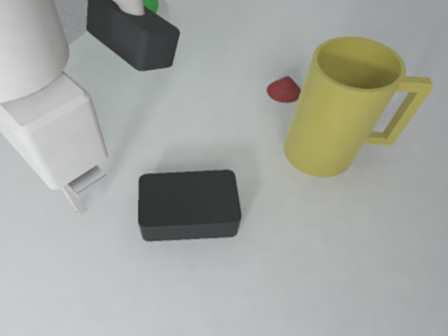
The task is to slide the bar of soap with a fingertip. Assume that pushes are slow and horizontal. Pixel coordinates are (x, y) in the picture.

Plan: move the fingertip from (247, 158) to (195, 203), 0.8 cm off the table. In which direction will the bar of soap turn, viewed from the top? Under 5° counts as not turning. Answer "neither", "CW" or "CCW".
CW
